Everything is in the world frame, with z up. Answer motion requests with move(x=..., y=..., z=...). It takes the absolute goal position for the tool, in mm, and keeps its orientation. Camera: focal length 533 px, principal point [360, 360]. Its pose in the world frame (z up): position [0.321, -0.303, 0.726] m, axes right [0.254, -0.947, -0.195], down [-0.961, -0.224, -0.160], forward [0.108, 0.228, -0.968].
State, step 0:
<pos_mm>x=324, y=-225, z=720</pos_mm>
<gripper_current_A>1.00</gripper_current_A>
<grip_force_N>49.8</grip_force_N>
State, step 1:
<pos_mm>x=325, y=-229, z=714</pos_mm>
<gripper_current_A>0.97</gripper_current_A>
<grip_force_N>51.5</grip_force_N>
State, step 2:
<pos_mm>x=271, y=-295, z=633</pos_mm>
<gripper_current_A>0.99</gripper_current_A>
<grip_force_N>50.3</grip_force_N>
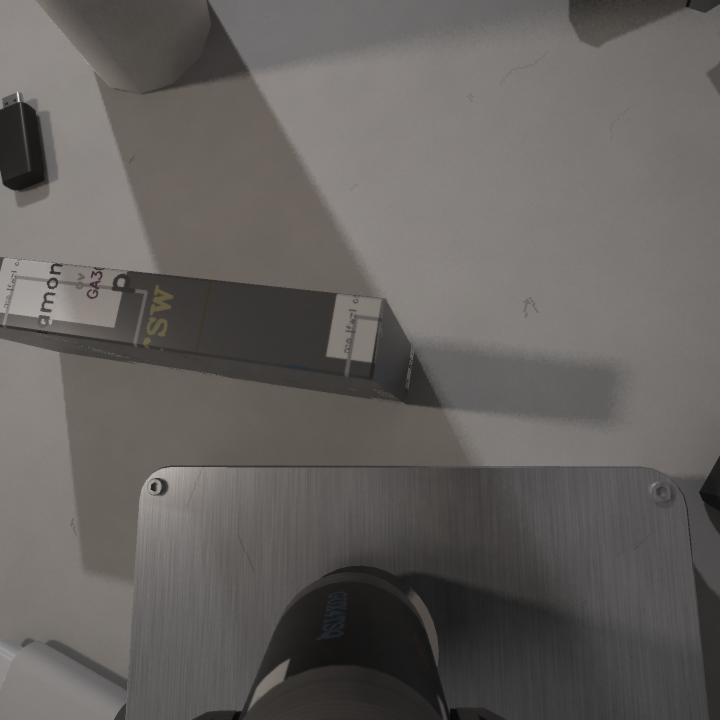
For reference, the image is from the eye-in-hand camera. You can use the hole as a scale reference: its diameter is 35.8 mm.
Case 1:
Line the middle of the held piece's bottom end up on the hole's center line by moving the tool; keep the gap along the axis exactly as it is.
move(x=269, y=-296, z=633)
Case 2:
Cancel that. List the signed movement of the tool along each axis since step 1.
x=-54, y=-66, z=-81
